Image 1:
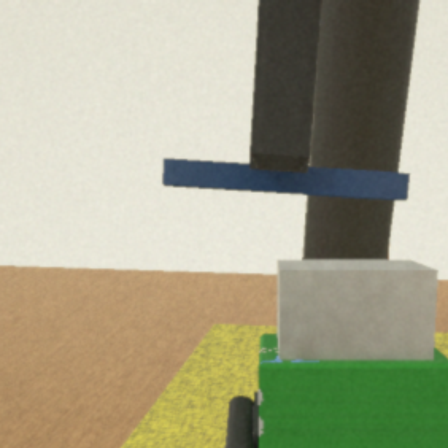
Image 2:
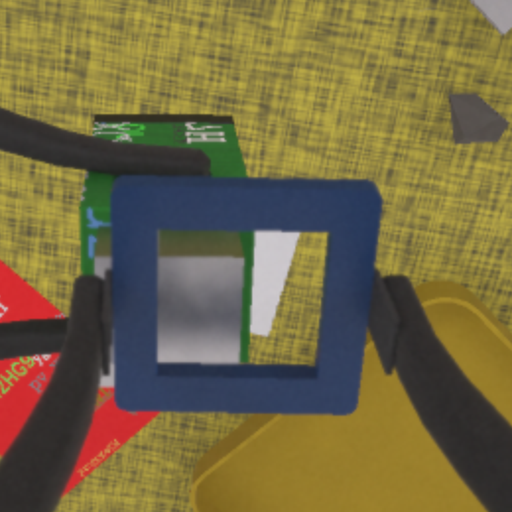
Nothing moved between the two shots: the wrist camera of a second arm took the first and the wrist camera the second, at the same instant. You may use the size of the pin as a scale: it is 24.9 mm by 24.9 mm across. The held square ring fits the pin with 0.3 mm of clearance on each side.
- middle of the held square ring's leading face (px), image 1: [283, 191]
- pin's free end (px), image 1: [351, 264]
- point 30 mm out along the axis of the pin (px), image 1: [355, 75]
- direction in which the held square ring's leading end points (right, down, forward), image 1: [-0.06, 0.95, 0.30]
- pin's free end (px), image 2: [168, 324]
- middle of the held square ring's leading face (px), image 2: [239, 294]
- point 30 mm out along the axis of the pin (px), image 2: [172, 417]
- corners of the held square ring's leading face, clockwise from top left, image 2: [112, 174], [379, 178], [352, 400], [116, 396]
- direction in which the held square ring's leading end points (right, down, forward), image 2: [0.01, -0.49, 0.87]
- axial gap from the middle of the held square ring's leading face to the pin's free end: 12.2 mm
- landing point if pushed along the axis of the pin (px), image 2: [233, 263]
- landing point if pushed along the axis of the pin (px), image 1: [283, 260]
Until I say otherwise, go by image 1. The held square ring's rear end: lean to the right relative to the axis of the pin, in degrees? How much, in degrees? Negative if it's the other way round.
+3
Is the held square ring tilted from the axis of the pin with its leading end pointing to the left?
yes
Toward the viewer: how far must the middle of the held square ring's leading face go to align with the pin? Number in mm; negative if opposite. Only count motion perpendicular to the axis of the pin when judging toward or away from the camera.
+10.1
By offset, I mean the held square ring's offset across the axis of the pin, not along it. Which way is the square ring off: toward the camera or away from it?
Away from the camera, 10.1 mm.
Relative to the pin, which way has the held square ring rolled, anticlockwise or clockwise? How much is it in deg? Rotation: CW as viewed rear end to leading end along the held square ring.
0°
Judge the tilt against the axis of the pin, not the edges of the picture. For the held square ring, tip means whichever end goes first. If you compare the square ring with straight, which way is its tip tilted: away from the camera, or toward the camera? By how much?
Away from the camera, 2 degrees
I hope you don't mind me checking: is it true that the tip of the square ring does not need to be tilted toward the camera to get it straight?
No
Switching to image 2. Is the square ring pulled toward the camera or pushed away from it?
pulled
